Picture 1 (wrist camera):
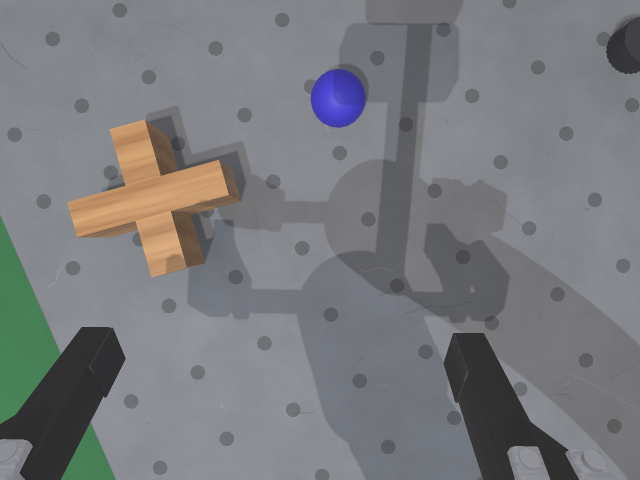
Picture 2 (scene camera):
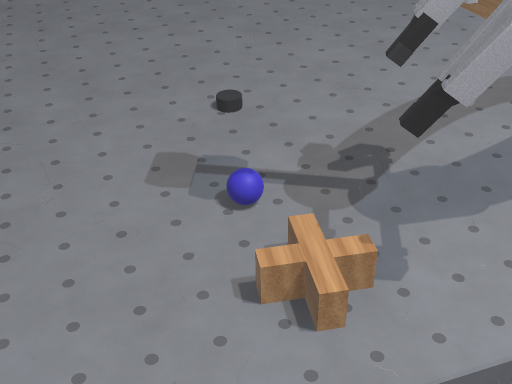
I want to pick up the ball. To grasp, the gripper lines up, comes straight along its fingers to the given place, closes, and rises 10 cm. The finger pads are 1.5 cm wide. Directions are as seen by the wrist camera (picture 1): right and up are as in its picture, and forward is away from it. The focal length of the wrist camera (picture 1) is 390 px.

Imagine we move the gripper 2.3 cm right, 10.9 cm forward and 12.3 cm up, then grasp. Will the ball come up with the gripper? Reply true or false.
true

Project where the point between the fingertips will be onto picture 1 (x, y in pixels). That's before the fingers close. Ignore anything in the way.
[338, 95]

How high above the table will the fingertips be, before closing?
1.3 cm
